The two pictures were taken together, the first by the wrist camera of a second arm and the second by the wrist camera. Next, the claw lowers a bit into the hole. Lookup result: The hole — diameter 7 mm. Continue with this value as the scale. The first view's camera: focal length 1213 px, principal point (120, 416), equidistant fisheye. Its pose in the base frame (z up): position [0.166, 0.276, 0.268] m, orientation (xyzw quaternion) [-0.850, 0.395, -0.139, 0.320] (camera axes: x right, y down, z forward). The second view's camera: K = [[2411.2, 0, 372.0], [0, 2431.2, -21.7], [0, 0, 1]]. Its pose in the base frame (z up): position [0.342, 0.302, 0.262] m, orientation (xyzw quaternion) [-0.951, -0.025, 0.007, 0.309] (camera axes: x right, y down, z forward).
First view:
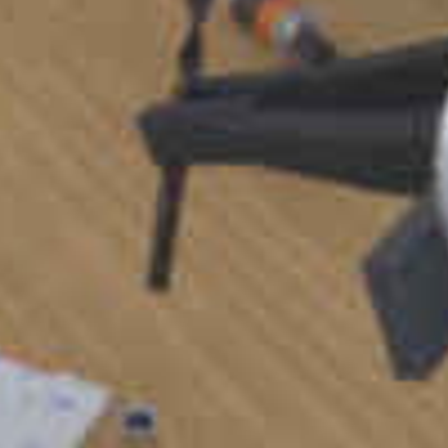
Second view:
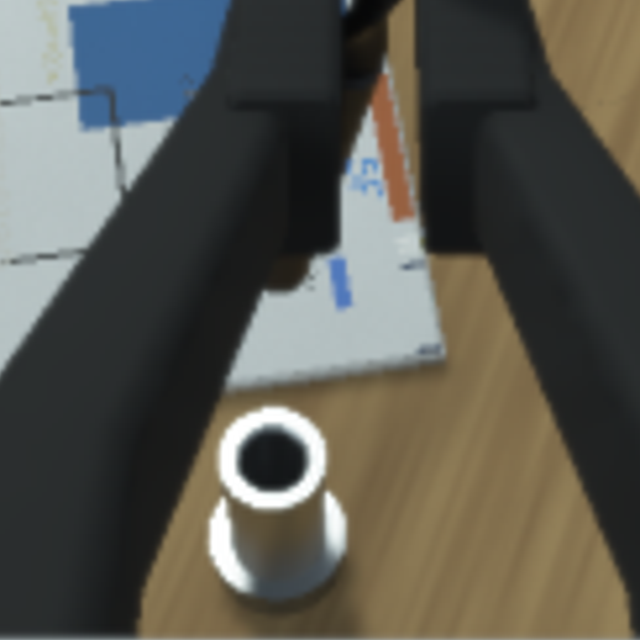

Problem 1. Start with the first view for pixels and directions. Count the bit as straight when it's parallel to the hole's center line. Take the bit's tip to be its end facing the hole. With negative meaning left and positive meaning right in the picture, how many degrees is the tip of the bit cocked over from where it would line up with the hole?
-7°
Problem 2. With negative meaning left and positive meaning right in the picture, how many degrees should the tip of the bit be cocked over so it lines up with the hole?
7°
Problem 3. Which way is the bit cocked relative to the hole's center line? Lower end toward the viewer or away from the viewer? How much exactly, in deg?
9° toward
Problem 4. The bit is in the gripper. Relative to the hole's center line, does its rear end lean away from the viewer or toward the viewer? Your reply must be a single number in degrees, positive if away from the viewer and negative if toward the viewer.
9
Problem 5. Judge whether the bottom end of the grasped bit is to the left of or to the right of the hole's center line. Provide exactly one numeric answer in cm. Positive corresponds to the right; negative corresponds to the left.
0.45
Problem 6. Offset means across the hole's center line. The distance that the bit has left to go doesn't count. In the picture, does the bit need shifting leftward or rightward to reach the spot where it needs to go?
It needs shifting leftward.
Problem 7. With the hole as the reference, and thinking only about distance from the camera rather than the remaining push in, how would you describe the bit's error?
Closer to the camera than the target
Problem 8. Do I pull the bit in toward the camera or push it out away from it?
Push it out away from the camera, 1.0 mm.
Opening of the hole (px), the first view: (139, 419)
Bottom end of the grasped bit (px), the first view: (157, 288)
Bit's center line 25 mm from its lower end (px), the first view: (170, 196)
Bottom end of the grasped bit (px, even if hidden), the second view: (276, 268)
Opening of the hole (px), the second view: (272, 458)
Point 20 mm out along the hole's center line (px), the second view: (266, 371)
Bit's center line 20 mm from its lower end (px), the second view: (316, 151)
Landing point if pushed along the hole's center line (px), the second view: (289, 495)
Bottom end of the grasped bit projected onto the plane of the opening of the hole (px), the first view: (156, 421)
